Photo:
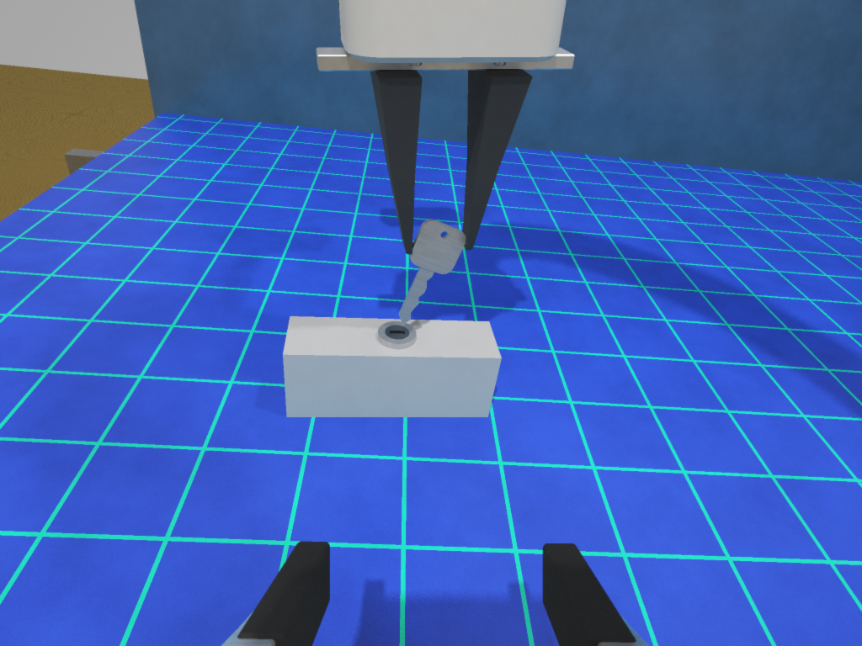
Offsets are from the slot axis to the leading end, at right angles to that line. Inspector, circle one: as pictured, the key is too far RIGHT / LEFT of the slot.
Right

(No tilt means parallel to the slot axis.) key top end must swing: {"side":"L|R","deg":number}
{"side":"L","deg":18}

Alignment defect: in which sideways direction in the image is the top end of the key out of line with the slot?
Right

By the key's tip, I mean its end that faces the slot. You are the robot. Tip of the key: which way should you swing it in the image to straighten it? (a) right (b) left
a

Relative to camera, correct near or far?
Far

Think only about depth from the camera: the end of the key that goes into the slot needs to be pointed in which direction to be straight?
Away from the camera

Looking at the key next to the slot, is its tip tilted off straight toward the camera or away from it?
Its tip is tilted off toward the camera.

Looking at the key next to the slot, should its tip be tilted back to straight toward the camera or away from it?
Its tip should be tilted back away from the camera.
